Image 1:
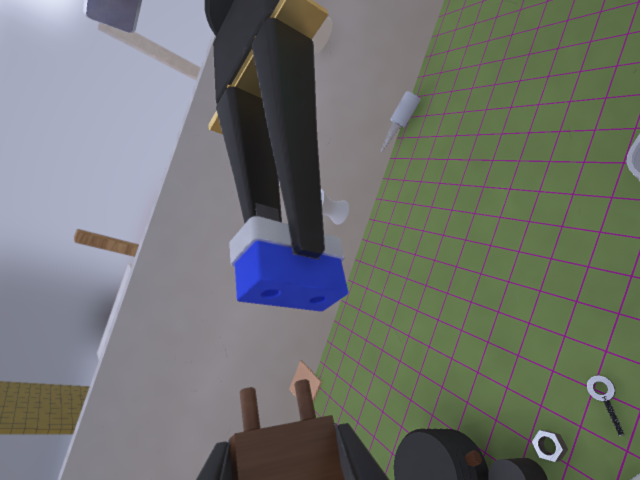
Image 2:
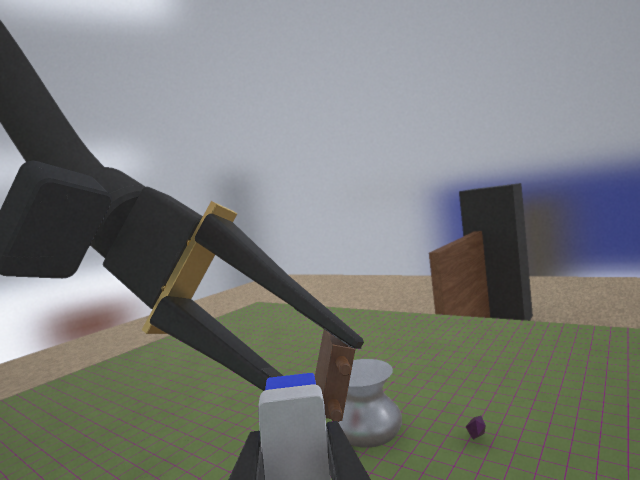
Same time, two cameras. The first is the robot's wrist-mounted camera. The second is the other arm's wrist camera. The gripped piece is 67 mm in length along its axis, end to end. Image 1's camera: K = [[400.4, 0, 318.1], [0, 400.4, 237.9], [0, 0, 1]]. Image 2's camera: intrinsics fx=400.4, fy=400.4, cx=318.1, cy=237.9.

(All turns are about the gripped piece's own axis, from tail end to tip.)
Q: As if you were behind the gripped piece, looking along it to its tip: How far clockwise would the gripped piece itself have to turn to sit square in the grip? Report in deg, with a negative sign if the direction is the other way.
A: -17
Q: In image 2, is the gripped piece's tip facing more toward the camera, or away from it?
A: toward
